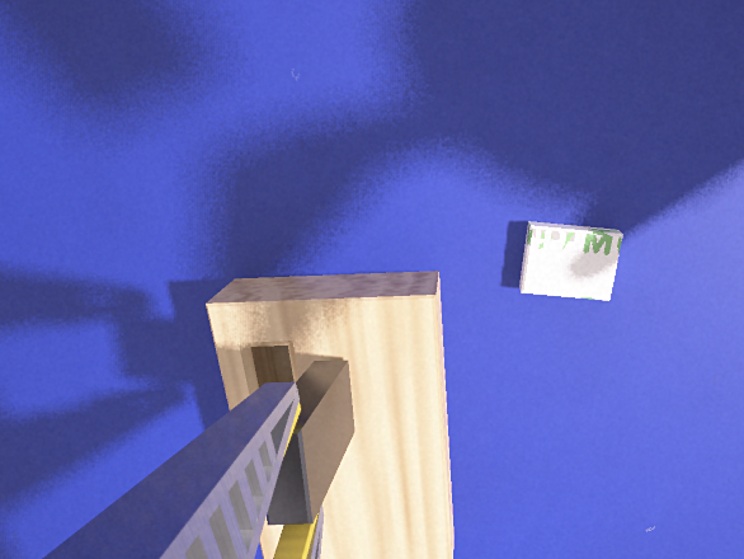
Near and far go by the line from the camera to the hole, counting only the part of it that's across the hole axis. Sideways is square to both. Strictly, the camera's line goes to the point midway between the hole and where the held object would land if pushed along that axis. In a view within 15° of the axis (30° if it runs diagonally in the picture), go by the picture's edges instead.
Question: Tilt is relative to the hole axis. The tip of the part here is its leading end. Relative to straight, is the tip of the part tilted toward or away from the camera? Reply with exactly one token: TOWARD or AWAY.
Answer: AWAY
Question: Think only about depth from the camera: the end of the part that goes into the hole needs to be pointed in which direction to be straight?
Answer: Toward the camera
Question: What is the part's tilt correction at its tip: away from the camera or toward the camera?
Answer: The tip needs 6.6° toward the camera.
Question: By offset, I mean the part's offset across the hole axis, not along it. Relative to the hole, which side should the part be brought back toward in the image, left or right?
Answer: Left
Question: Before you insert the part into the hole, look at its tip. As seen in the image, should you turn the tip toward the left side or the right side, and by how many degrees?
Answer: The left side, 4.3 degrees
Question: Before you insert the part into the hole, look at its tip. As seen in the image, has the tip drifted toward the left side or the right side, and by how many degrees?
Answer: The right side, 4.3 degrees
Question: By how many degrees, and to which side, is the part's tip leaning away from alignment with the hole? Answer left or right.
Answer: 4.3 degrees, right
